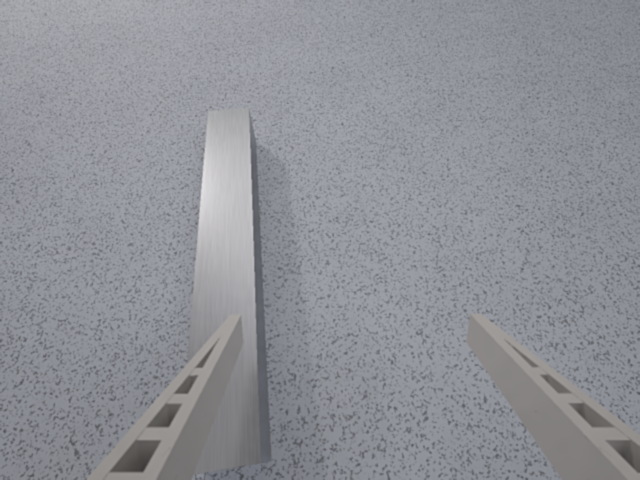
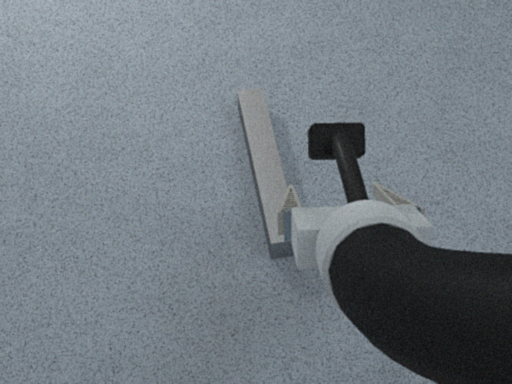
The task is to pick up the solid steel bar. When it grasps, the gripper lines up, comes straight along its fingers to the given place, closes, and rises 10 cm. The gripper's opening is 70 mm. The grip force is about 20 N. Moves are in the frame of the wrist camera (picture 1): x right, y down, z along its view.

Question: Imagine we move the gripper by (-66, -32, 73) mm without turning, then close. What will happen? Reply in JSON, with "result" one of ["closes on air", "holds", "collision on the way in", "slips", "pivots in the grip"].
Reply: {"result": "holds"}

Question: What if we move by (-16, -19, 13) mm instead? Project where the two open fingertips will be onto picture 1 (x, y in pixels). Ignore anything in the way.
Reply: (204, 265) and (404, 264)

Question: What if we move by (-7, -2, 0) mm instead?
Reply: (220, 323) and (446, 323)

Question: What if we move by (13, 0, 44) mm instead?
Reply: (295, 301) and (451, 301)

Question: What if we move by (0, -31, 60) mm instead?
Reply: (271, 233) and (412, 232)

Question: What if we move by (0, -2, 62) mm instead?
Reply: (272, 290) and (411, 290)

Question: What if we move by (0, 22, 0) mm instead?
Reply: (242, 398) and (468, 398)
